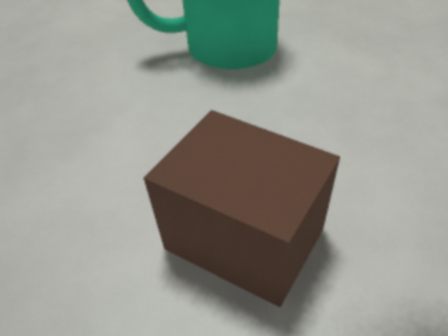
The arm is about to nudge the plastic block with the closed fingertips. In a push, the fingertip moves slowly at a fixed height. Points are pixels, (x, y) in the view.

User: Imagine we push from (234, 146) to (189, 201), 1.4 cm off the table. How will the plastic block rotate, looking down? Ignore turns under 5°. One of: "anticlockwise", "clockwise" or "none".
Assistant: anticlockwise
